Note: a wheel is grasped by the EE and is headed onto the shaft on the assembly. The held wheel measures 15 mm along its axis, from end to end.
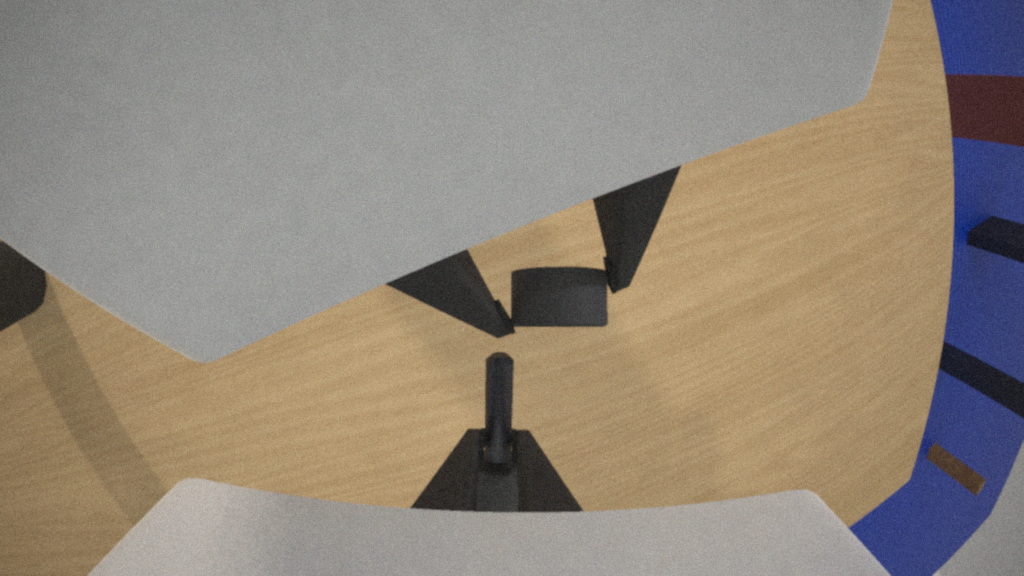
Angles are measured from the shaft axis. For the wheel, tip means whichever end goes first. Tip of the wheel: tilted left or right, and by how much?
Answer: Right by 2°

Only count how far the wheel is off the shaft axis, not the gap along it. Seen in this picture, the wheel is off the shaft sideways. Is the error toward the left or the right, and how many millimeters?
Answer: Toward the right, 16.3 mm

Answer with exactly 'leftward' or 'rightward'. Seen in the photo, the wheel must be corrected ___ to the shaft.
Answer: leftward

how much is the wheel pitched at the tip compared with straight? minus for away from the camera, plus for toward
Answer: +18°

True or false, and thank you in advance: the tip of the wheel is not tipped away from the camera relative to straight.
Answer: True

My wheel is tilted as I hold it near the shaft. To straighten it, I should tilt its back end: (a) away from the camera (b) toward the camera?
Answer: b

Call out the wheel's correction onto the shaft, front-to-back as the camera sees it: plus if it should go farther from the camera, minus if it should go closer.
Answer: -1.8 mm

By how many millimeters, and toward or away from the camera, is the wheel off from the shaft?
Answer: 1.8 mm away from the camera.
